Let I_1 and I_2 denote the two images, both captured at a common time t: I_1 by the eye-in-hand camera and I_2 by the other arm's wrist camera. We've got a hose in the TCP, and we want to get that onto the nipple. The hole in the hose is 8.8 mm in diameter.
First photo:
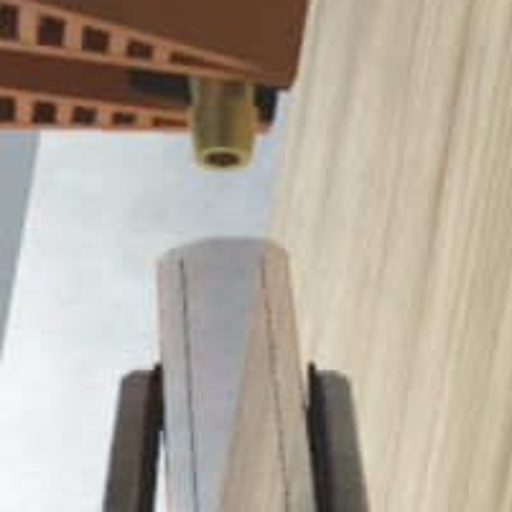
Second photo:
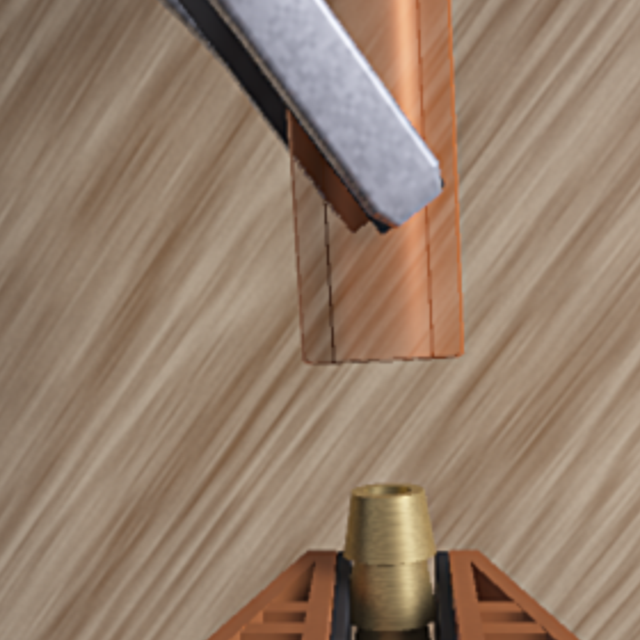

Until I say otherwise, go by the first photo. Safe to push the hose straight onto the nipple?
No. Tilt the hose's back end 5° to the left, pivoting on its leading end. Then push it straight on.
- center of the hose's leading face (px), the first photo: (222, 259)
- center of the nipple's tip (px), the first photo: (222, 159)
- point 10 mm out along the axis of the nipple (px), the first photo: (222, 245)
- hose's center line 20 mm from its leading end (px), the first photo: (238, 466)
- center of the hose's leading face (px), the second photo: (383, 360)
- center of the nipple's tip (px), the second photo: (387, 490)
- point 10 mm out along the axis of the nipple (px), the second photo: (383, 377)
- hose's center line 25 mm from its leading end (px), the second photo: (368, 57)
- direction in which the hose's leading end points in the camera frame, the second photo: [0.05, 0.98, 0.18]
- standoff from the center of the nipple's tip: 11 mm
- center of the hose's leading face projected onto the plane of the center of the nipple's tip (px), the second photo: (387, 490)
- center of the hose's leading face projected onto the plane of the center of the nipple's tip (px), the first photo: (222, 159)
